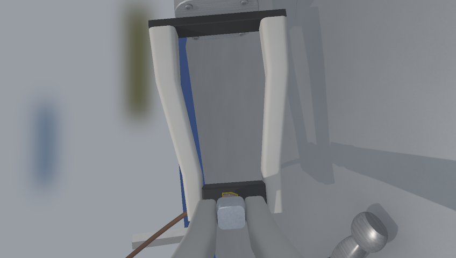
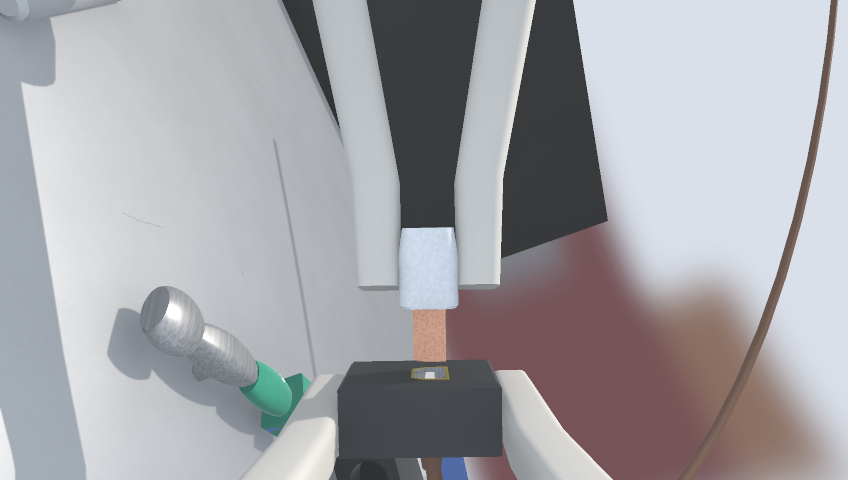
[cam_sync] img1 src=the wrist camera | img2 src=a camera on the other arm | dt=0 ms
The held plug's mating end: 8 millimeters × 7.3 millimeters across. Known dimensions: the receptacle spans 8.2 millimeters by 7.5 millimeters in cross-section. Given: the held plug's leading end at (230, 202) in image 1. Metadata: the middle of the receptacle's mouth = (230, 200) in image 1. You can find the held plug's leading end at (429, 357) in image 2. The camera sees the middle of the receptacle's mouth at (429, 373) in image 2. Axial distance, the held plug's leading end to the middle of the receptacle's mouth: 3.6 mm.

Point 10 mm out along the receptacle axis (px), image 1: (230, 204)
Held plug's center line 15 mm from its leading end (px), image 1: (230, 209)
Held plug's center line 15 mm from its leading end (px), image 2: (428, 292)
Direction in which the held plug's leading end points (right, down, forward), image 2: [0.02, 1.00, 0.03]
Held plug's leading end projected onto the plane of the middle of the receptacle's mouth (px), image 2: (430, 373)
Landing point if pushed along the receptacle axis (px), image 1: (230, 200)

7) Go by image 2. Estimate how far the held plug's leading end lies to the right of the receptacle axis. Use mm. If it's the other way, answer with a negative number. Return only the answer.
0.0

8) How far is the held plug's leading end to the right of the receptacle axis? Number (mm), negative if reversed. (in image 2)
0.0

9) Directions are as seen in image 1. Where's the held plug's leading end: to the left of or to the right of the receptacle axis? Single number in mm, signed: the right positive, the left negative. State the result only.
0.0
